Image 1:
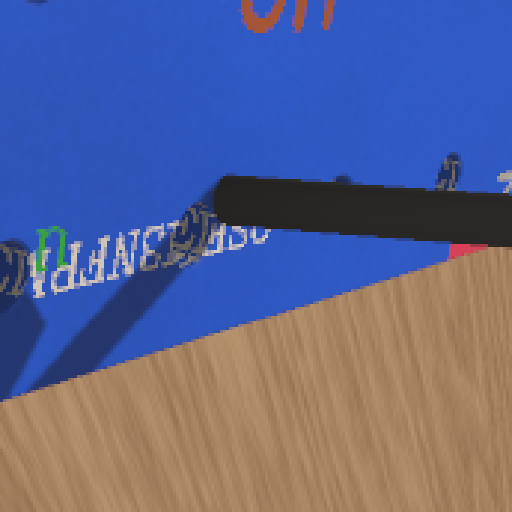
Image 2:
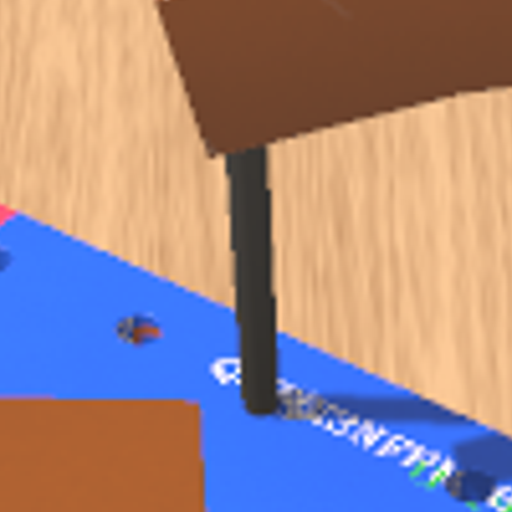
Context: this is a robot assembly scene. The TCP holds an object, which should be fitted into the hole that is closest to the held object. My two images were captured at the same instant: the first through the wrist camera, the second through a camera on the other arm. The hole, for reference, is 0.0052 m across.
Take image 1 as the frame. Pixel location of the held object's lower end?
(228,199)

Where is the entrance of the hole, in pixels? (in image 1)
(194,236)

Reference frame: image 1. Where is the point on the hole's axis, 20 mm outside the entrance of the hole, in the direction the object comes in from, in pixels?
(424,303)

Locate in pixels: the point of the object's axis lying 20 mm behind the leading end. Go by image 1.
(457,217)

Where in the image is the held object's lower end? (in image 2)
(261,402)

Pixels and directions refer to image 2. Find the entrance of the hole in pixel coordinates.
(299,403)

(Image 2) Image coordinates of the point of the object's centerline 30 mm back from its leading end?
(249,202)

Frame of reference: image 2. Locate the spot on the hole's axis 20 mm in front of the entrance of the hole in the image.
(311,252)

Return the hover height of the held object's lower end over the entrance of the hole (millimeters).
0.5 mm

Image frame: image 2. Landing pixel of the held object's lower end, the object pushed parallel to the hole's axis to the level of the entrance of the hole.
(261,405)

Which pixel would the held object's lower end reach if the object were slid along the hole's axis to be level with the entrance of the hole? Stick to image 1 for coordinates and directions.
(222,198)

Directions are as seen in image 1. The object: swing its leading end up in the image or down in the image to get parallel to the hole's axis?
Up

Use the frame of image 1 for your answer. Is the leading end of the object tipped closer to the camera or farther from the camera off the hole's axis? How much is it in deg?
Farther, 4 degrees

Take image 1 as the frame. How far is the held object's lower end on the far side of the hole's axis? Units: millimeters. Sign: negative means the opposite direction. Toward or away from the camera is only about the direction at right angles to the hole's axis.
2.2

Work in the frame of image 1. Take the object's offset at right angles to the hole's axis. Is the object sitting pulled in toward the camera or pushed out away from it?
Pushed out away from the camera, 2.2 mm.
